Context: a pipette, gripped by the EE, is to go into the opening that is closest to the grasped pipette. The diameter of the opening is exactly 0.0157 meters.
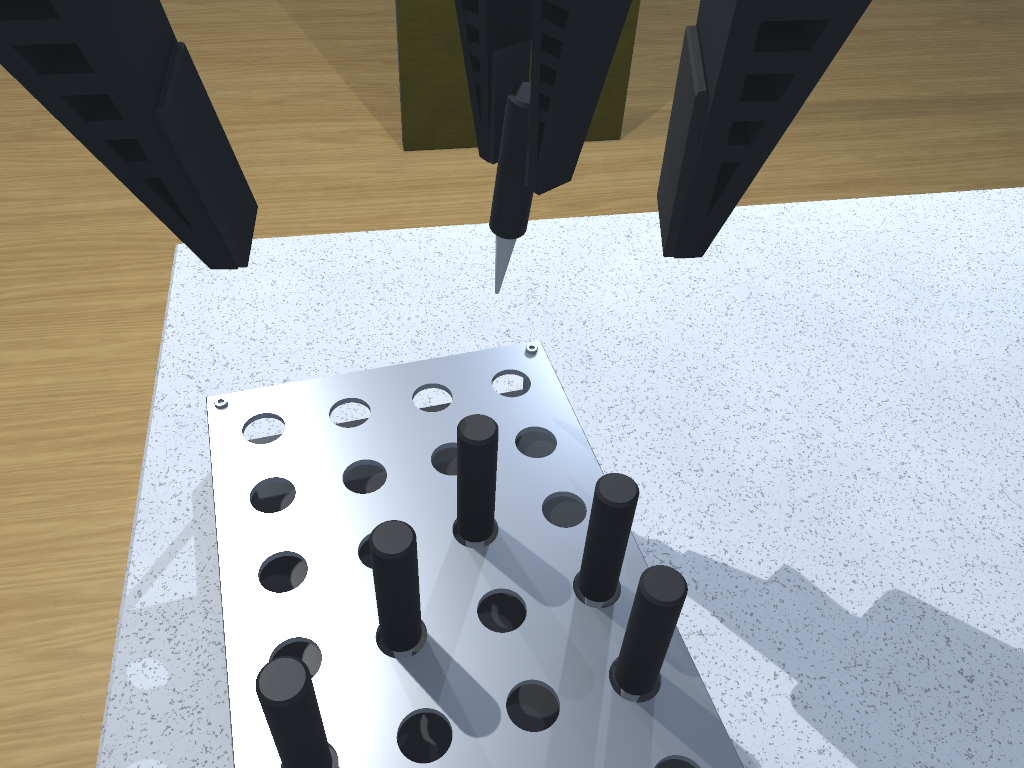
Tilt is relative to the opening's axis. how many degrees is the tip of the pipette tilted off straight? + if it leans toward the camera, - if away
-7°

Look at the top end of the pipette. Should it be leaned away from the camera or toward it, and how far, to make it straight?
Away from the camera, 7 degrees

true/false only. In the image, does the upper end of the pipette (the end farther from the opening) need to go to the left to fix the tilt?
true

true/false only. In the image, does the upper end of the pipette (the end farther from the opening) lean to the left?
false

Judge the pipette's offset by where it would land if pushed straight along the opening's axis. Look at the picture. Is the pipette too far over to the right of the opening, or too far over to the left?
left

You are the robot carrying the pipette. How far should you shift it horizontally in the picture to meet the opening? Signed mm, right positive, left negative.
+7.1 mm

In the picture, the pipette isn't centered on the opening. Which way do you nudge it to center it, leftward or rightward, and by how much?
Rightward, 7.1 mm

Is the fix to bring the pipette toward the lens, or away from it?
Away from the lens, 1.3 mm.

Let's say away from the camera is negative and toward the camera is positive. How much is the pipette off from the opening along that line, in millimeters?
+1.3 mm

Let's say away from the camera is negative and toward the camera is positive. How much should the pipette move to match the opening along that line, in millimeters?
-1.3 mm
